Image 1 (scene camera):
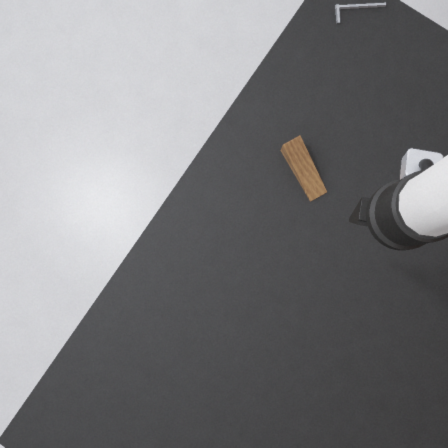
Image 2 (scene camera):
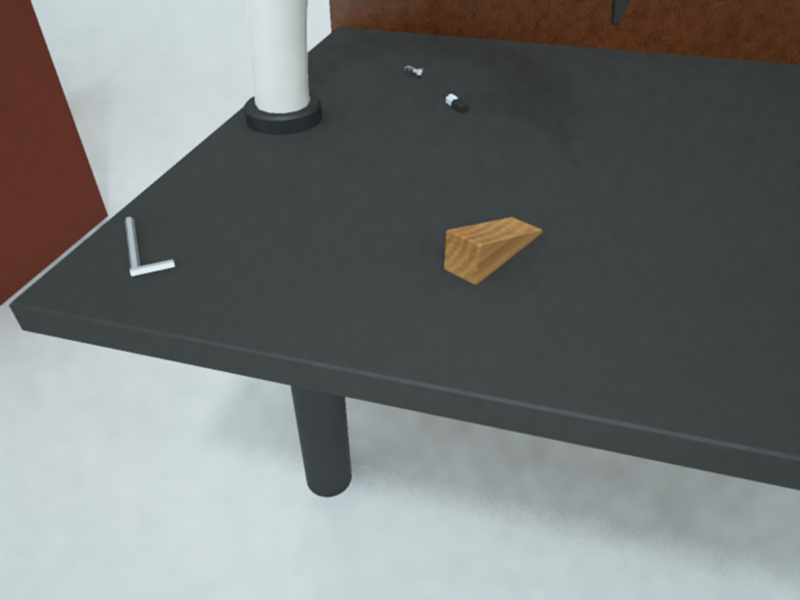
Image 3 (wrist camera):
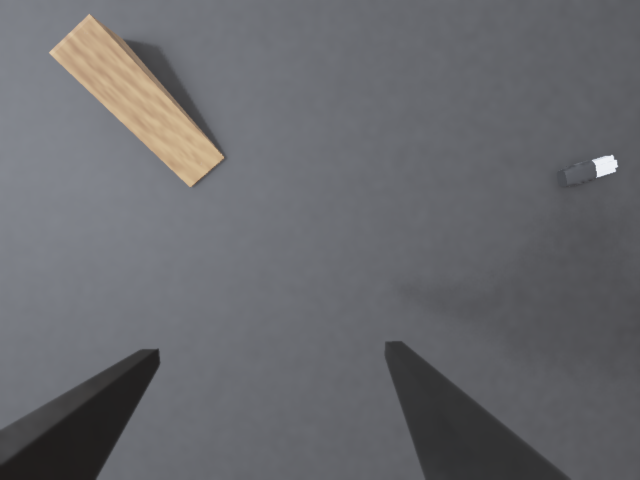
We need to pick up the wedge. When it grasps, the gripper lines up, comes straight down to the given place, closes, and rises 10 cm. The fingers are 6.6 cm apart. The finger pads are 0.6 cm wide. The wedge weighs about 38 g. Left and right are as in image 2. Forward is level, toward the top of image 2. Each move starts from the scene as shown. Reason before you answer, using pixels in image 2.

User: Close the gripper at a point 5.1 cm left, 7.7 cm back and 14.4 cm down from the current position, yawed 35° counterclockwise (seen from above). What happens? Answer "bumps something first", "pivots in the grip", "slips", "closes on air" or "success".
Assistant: Open fingertips: [492, 202] and [555, 231]
Their height above the table: 1.7 cm
Way in: clear.
Between the pads: nothing. They close 0.9 cm short of it.
Answer: closes on air

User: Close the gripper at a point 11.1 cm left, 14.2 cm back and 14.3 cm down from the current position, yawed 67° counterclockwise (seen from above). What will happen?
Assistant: Open fingertips: [417, 253] and [501, 265]
Their height above the table: 1.8 cm
Way in: clear.
The fingers overlap it by 1.8 cm from their tips.
They only catch its edge, so the first finger pushes it aside.
Answer: A finger catches its edge, and pushes it aside.

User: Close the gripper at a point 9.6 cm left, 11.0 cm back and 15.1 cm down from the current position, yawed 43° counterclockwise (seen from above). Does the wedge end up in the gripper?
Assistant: Open fingertips: [441, 231] and [509, 259]
Their height above the table: 1.0 cm
Way in: clear.
The fingers overlap it by 1.7 cm from their tips.
Width at the pads: 3.2 cm
Once gripped, the pads press on it head-on.
Weight: about 38 g
Center of mass: [487, 245], 0.3 cm horizontally from the middle of where it's gripped
The pads can hold that.
Answer: Yes

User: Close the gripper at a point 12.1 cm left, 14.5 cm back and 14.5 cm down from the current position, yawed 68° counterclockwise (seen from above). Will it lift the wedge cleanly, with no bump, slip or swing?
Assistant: Open fingertips: [405, 257] and [489, 268]
Their height above the table: 1.7 cm
Way in: clear.
The fingers overlap it by 2.0 cm from their tips.
They only catch its edge, so the first finger pushes it aside.
Answer: No.
